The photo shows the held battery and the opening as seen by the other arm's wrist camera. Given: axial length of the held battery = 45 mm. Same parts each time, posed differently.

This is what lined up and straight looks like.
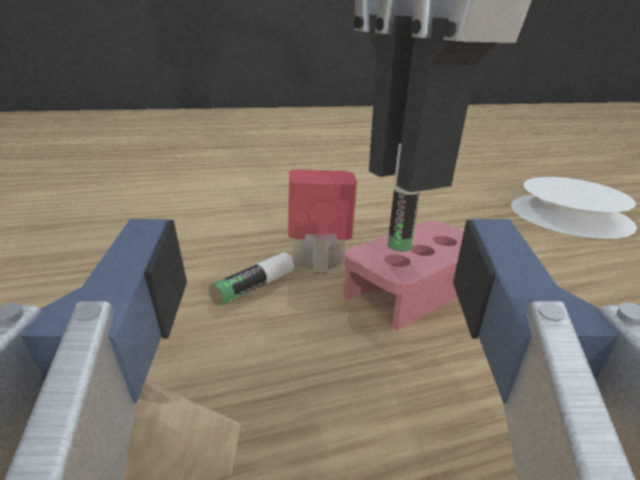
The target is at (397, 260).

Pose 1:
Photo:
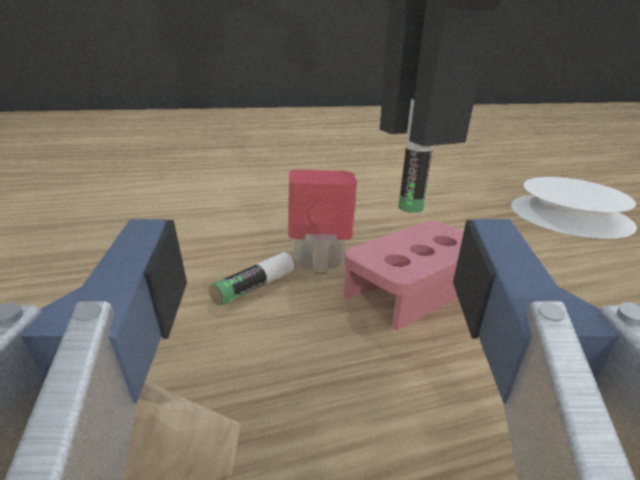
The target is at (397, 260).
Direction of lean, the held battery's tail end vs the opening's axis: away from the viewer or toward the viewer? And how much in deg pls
0 degrees
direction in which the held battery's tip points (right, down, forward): [-0.05, 0.90, 0.43]
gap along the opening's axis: 23 mm

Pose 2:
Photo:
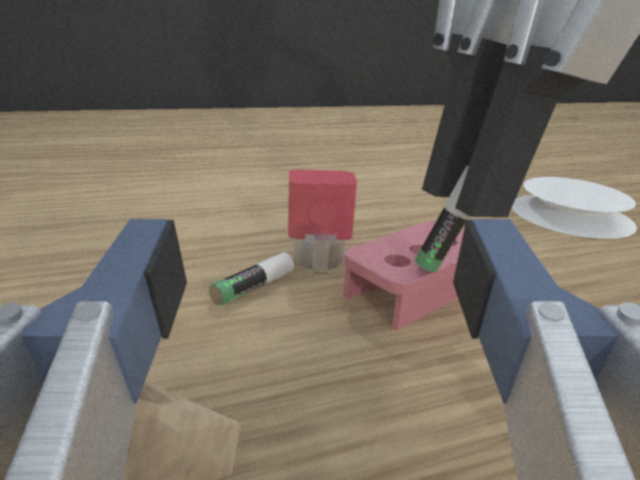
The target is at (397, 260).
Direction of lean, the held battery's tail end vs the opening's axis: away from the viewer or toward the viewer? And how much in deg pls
away, 6 degrees
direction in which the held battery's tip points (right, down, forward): [-0.39, 0.84, 0.37]
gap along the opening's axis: 2 mm

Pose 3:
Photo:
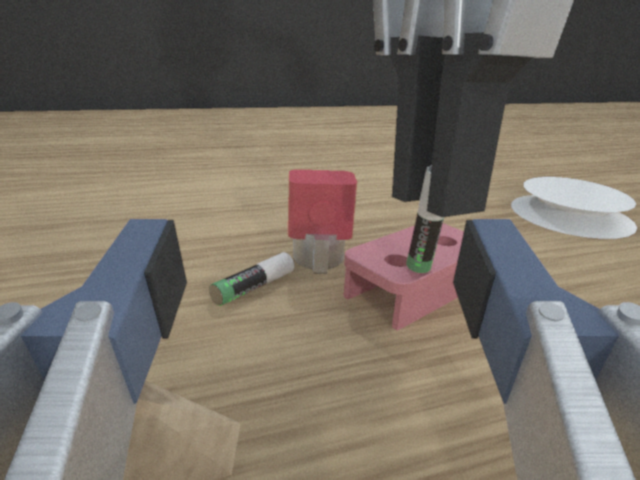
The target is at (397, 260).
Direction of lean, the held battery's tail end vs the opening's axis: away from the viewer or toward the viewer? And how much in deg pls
toward, 9 degrees
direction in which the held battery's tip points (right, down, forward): [-0.07, 0.82, 0.57]
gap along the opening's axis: 2 mm

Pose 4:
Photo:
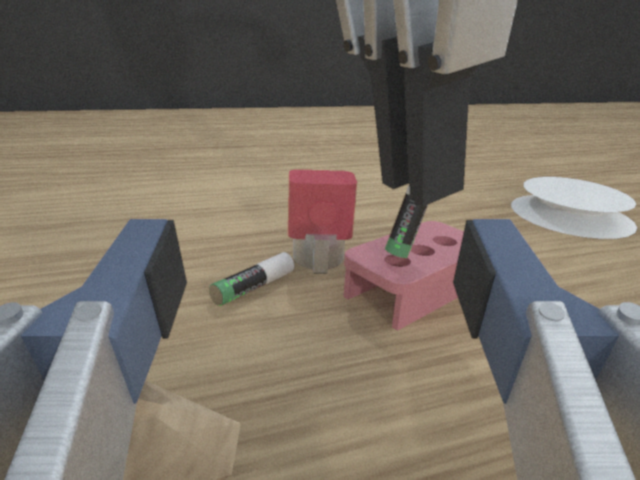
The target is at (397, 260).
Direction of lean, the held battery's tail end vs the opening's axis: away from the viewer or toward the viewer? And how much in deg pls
away, 14 degrees
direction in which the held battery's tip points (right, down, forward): [-0.31, 0.92, 0.24]
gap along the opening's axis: 4 mm
